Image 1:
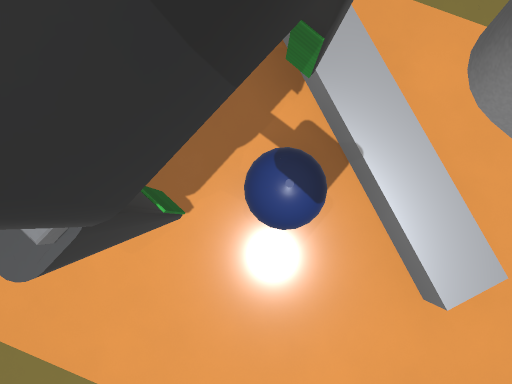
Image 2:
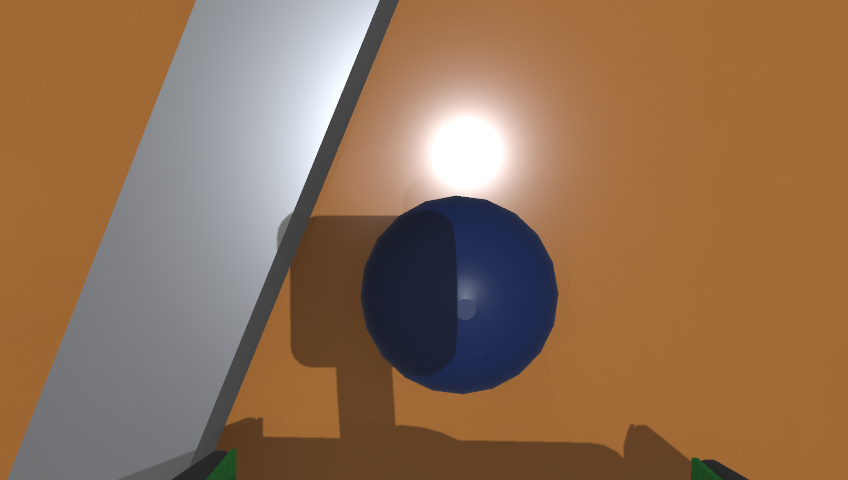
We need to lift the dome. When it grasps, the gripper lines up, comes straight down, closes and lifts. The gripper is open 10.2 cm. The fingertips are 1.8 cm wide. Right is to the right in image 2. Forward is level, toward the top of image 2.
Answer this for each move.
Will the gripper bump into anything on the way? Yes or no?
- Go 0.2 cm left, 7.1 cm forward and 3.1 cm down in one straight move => Yes
